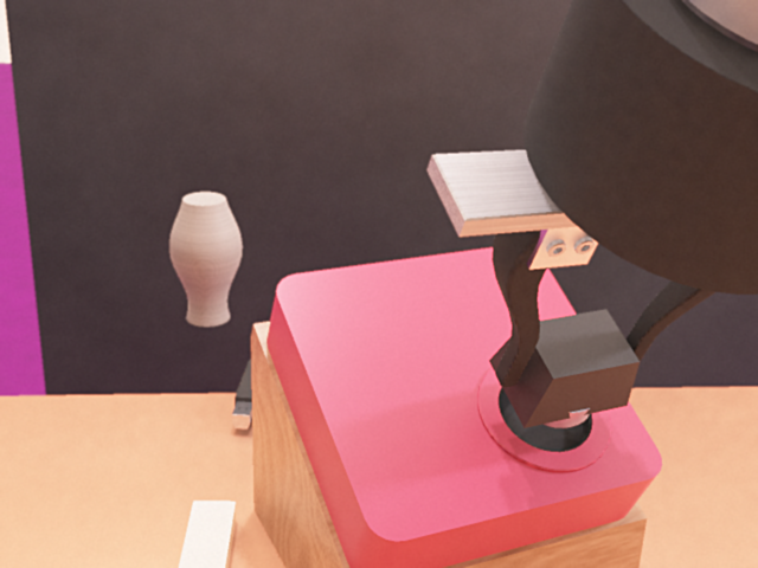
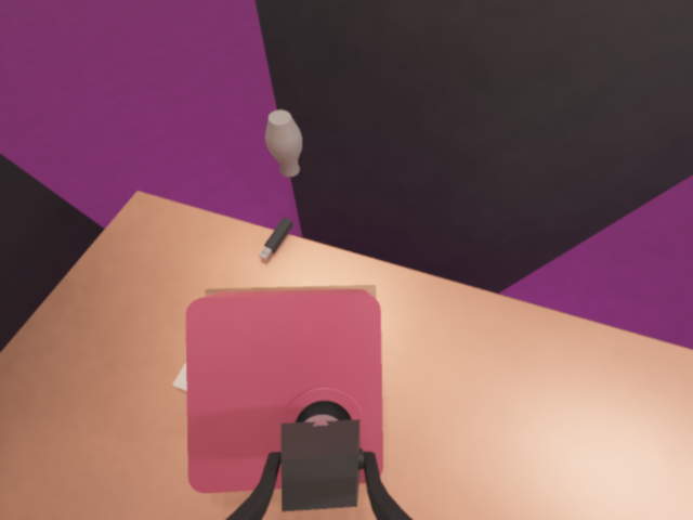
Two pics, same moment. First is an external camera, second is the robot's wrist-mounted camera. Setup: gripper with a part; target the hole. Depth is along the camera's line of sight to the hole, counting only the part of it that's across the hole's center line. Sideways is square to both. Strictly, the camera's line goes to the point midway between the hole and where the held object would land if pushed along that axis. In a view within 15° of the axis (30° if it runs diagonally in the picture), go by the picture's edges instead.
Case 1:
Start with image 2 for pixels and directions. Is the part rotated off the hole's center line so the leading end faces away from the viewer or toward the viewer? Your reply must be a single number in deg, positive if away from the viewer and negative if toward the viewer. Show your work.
If it were straight, the part would be seen about 33° from end-on
It's seen about 33° from end-on
Its tail end leans 33 - 33 = 0°
Answer: 0
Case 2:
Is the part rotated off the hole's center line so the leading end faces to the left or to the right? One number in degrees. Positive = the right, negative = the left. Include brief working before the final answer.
Leading end at [321, 439]
20 mm back along its center line: [320, 469]
If it were straight, that would be at [320, 469]
The difference has a component of 0.0 px to the right
At about 2.26 px/mm, that's 0.0 / 2.26 = 0.0 mm
Its tail end leans asin(0.0 / 20) = 0° that way
Answer: 0
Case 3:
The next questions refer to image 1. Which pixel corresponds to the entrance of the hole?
[545, 410]
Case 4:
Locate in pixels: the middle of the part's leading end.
[551, 395]
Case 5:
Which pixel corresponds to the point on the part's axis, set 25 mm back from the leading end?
[578, 347]
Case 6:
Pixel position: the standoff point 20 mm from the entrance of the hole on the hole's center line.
[566, 374]
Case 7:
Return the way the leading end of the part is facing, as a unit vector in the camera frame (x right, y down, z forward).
[-0.21, 0.66, 0.72]
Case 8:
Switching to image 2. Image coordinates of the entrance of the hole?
[323, 430]
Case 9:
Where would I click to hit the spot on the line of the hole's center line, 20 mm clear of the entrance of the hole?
[322, 456]
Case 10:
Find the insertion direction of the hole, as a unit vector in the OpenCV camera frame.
[-0.06, 0.00, 1.00]
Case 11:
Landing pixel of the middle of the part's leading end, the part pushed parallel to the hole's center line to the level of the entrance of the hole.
[322, 429]
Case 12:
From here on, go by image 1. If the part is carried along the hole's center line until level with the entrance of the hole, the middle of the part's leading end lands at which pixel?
[542, 409]
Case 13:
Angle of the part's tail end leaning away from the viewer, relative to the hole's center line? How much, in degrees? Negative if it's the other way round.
0
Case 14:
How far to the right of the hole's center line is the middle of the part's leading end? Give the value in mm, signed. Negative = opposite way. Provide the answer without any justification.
-0.8
